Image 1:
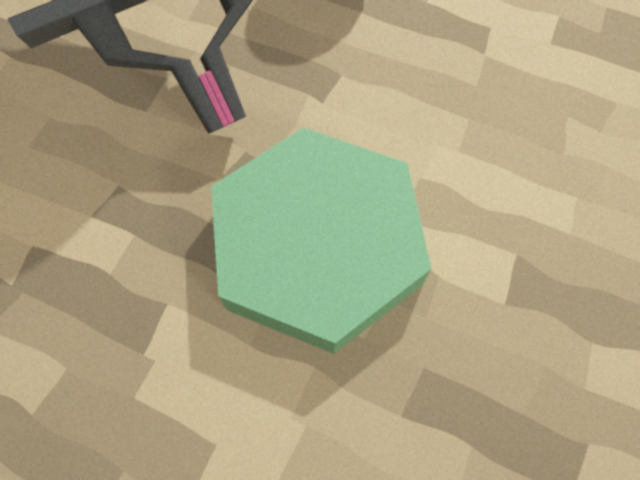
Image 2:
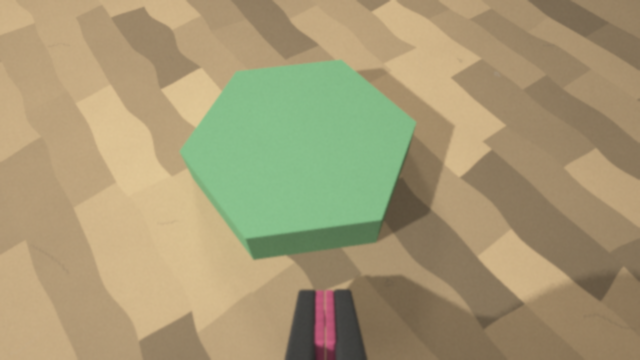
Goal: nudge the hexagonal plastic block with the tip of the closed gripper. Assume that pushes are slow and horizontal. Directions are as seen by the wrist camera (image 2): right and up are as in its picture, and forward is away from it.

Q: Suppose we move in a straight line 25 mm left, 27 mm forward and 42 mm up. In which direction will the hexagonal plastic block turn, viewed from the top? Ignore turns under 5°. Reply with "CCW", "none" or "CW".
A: CW
